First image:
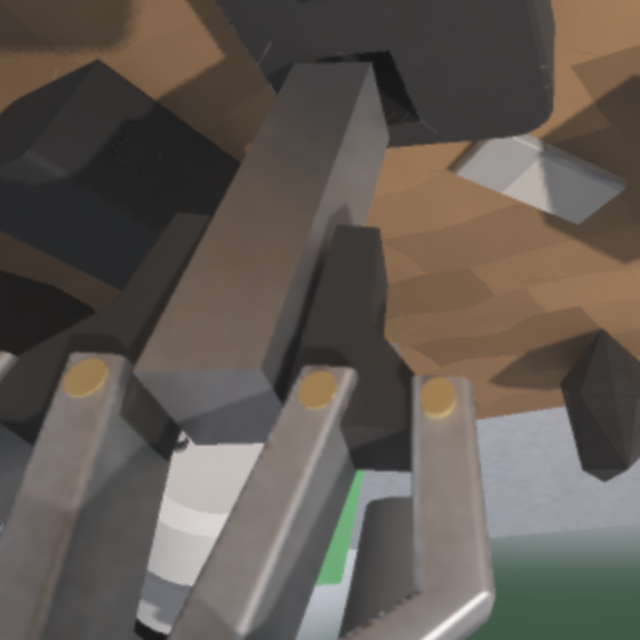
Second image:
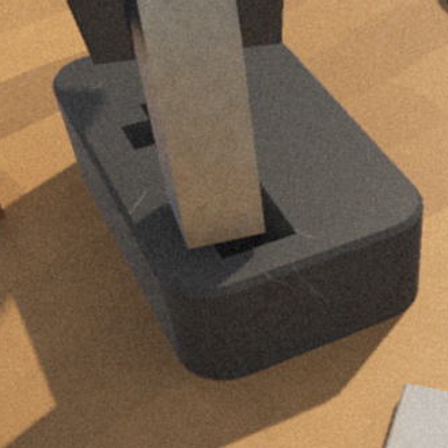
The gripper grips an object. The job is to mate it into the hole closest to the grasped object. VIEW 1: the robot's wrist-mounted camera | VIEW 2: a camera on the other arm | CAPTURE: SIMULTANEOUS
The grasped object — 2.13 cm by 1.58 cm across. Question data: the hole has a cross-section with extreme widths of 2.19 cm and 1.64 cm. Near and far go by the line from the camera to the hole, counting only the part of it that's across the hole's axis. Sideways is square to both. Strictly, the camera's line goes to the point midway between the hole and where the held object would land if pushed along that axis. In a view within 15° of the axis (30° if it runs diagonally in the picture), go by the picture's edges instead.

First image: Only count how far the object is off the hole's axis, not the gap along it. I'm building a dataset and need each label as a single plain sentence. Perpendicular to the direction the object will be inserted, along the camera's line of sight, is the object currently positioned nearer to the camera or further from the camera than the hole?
It is positioned further from the camera.

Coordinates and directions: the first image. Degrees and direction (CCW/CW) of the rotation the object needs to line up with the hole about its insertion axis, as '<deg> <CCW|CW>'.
7 CCW

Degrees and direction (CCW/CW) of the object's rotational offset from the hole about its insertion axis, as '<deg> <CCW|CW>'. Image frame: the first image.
7 CW

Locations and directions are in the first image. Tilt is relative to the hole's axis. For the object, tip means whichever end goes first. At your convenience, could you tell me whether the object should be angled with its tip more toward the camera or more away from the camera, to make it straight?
Toward

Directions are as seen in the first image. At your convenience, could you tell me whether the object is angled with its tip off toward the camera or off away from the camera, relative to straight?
Away

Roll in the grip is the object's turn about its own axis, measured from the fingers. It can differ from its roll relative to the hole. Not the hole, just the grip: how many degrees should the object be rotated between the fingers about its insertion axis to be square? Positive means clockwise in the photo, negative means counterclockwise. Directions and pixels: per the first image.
7°

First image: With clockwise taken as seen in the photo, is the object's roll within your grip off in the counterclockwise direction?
Yes
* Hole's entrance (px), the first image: [369, 92]
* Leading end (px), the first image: [344, 102]
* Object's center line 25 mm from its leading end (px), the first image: [310, 188]
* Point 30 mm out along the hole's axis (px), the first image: [332, 207]
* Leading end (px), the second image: [214, 213]
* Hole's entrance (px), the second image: [238, 214]
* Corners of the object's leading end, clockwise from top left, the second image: [166, 194], [238, 180], [265, 232], [188, 249]
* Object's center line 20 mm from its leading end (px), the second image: [199, 124]
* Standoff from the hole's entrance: 2.4 mm
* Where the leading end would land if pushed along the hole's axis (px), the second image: [216, 222]
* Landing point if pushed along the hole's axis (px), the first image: [346, 94]

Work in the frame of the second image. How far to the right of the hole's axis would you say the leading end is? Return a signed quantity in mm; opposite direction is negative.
-4.9
